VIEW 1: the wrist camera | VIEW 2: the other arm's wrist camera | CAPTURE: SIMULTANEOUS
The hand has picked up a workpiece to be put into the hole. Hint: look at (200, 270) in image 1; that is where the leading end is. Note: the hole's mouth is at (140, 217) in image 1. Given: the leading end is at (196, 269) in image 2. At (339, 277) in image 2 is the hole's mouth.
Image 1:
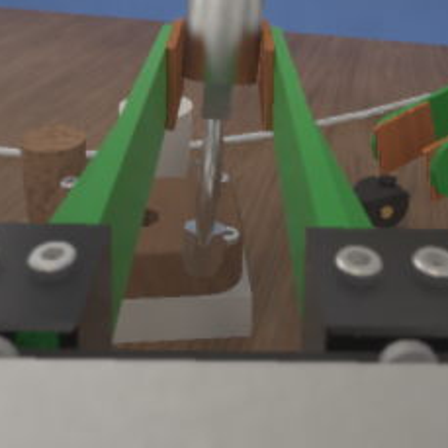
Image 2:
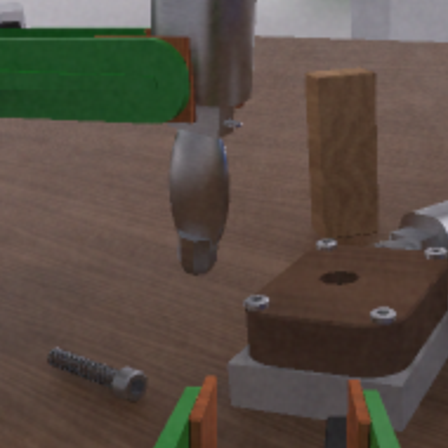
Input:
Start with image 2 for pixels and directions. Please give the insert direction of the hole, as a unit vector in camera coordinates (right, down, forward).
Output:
[0.05, 0.93, 0.36]
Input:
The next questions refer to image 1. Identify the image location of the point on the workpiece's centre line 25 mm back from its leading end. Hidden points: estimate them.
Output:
(209, 178)
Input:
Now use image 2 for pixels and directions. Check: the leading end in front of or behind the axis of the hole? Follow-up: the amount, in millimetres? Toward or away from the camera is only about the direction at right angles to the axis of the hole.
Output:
in front, 0.1 mm
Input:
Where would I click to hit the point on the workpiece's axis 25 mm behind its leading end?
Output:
(198, 190)
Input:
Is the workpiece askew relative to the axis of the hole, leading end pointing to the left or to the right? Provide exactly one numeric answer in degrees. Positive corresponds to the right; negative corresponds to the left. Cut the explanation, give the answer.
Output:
-7
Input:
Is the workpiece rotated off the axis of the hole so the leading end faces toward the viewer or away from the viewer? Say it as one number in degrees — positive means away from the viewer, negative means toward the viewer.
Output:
9
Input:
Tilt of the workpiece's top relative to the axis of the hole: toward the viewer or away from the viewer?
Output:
toward
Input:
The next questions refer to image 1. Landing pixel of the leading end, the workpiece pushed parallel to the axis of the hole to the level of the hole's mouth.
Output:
(200, 289)
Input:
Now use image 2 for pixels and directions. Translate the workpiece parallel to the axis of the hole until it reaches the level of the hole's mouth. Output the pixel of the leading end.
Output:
(198, 287)
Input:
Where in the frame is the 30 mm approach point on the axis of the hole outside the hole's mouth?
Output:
(335, 178)
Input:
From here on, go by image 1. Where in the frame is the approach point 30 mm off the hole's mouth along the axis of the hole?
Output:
(140, 131)
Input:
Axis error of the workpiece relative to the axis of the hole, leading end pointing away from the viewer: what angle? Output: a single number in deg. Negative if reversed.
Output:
-10
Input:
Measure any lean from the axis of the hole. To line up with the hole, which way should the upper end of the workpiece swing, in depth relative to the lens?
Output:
Toward the lens
